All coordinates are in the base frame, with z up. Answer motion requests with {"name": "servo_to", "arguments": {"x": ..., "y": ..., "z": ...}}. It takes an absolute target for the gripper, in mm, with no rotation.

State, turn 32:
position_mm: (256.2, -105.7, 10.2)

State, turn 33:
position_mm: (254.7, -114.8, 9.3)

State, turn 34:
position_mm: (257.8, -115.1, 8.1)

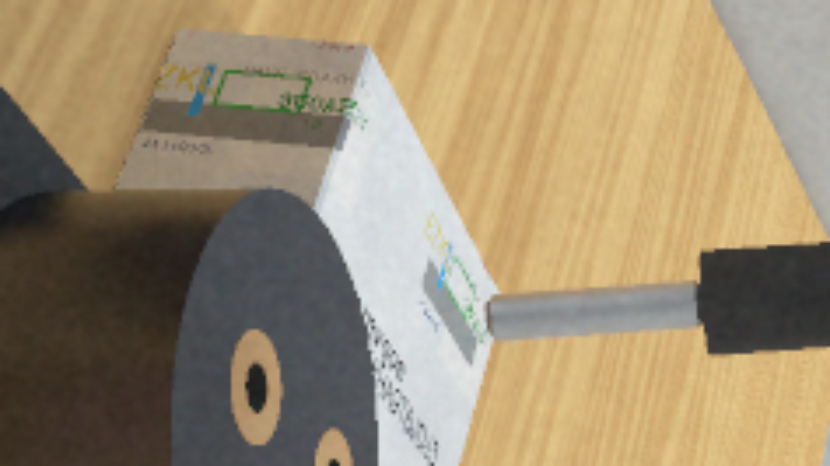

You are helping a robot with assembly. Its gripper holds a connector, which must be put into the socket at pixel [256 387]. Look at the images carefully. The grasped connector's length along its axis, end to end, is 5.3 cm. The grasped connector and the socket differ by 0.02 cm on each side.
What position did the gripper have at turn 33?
(254.7, -114.8, 9.3)

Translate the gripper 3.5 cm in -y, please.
{"name": "servo_to", "arguments": {"x": 257.8, "y": -150.1, "z": 8.1}}
